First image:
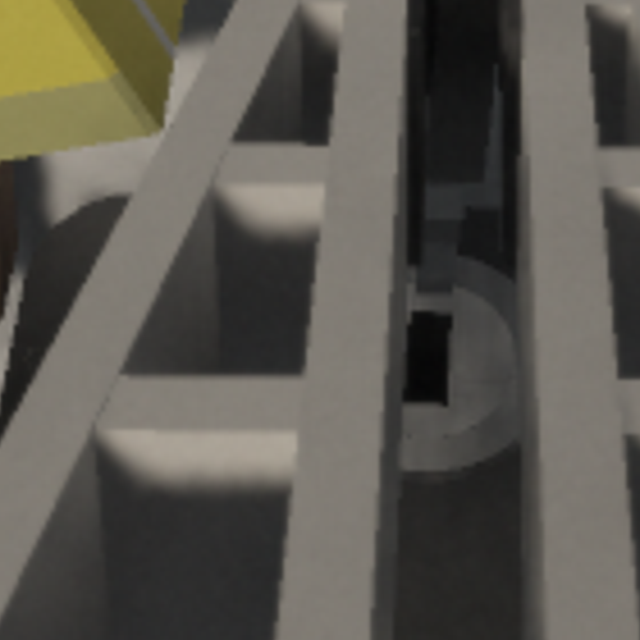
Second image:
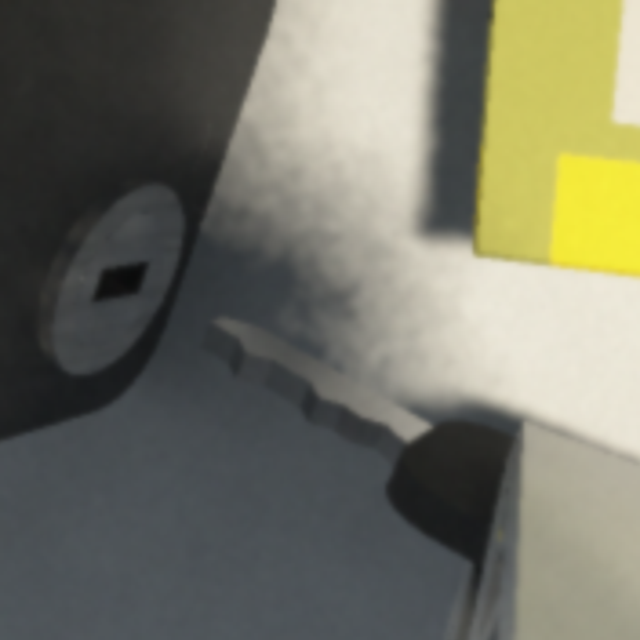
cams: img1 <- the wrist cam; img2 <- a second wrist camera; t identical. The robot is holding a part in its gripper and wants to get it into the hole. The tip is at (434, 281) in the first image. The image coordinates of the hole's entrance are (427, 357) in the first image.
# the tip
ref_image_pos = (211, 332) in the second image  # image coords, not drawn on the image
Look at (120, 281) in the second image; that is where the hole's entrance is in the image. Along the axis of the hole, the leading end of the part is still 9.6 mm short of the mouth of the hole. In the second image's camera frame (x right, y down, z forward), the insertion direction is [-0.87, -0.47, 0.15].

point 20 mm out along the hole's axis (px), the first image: (429, 206)
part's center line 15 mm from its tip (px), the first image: (446, 156)
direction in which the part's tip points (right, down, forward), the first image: [-0.08, 0.69, 0.72]
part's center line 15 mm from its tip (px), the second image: (352, 413)
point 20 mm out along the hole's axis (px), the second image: (308, 382)
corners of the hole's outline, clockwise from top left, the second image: (101, 268), (150, 260), (138, 293), (90, 302)
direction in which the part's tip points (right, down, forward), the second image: [-0.86, -0.50, 0.10]
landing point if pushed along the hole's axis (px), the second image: (123, 284)
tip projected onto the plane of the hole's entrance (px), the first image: (433, 351)
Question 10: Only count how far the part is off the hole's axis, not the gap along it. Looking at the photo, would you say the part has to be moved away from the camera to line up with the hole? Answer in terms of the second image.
No
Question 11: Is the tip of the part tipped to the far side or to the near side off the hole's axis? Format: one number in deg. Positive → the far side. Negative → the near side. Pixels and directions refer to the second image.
-2
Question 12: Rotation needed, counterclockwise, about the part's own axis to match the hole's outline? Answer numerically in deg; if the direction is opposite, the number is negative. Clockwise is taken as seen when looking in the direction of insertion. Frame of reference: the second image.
-2
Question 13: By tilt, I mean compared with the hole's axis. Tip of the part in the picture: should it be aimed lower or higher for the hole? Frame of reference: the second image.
lower
